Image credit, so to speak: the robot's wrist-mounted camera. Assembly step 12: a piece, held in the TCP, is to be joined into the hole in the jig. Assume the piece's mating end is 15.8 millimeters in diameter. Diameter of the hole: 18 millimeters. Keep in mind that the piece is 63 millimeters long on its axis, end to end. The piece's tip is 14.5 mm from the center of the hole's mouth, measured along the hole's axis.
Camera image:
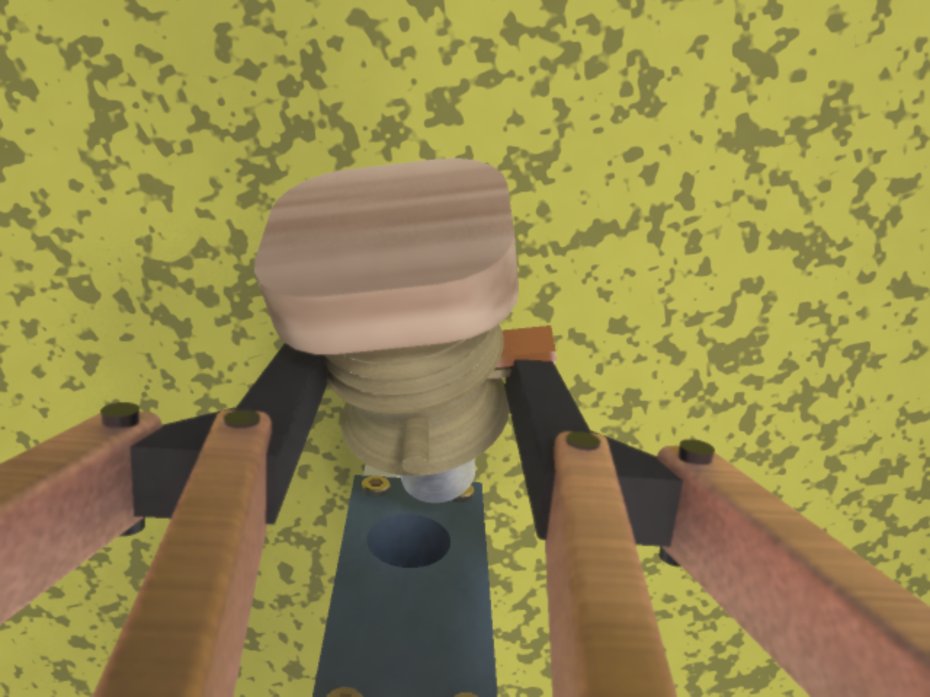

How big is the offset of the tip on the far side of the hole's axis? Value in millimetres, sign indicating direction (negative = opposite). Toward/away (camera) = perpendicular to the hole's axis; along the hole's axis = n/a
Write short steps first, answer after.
Tip at (438, 474), hole at (408, 539)
Gap along the axis ≈ 14.5 mm
Pushed straight in, it lands at (434, 530)
Its miss has a component of 11.2 px away from the camera
Scale that way ≈ 2.93 px/mm
Offset = 11.2 / 2.93 = 3.8 mm
=> 3.8
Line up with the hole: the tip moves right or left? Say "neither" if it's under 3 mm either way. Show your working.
Tip at (438, 474), hole at (408, 539)
Gap along the axis ≈ 14.5 mm
Pushed straight in, it lands at (434, 530)
Its miss has a component of 24.3 px right
Scale that way ≈ 4.63 px/mm
Offset = 24.3 / 4.63 = 5.2 mm
=> left
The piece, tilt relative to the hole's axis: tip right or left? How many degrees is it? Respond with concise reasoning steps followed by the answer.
Tip at (438, 474)
50 mm back along its center line: (399, 284)
If it were straight, that would be at (458, 247)
The difference has a component of 55.3 px left
At about 5.65 px/mm, that's 55.3 / 5.65 = 9.8 mm
Its back end leans asin(9.8 / 50) = 11° that way, so its tip points right
=> right, 11°
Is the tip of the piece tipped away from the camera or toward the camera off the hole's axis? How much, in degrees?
away, 17°
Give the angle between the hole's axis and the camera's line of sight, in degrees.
52°
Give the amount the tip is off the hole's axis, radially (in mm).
6.5 mm
